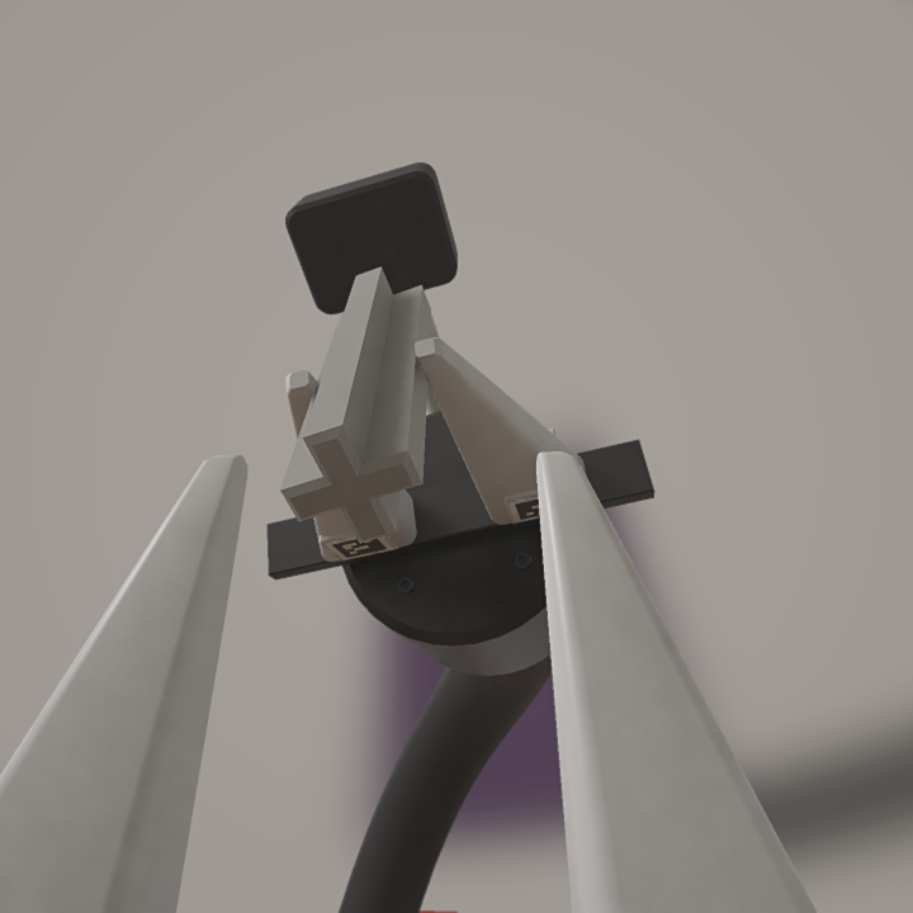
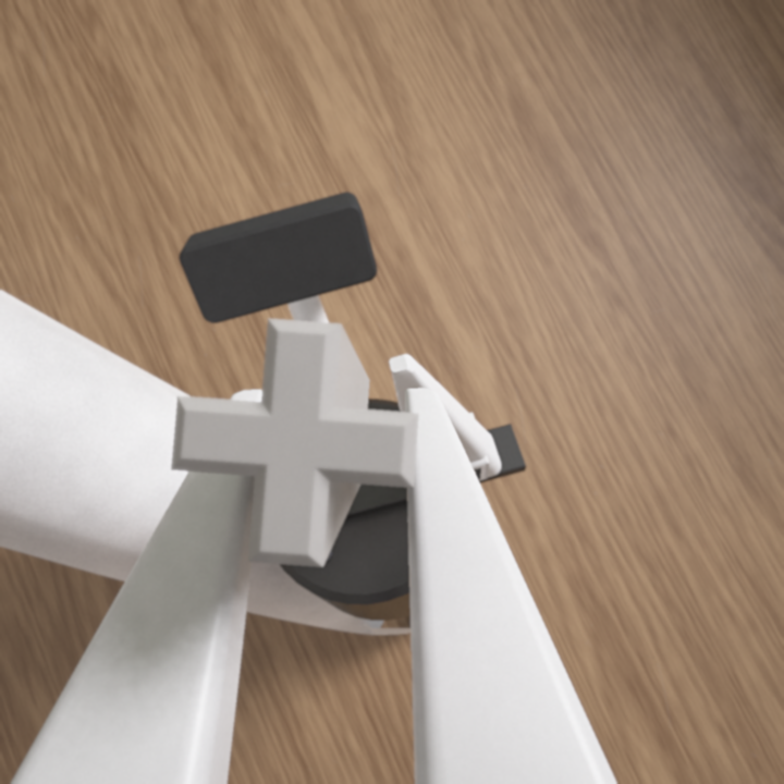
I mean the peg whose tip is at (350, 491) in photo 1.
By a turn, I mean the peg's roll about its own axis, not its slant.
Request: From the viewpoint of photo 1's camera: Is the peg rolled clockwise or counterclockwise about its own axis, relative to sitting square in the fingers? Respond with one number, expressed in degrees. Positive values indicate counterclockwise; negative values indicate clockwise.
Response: 5
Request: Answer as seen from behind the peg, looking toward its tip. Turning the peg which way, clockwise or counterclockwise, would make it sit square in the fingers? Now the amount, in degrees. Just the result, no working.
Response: Counterclockwise, 5°
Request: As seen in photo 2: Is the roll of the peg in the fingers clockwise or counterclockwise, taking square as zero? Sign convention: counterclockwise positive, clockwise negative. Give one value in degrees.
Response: -5
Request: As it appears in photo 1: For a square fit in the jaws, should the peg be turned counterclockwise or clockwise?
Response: Clockwise
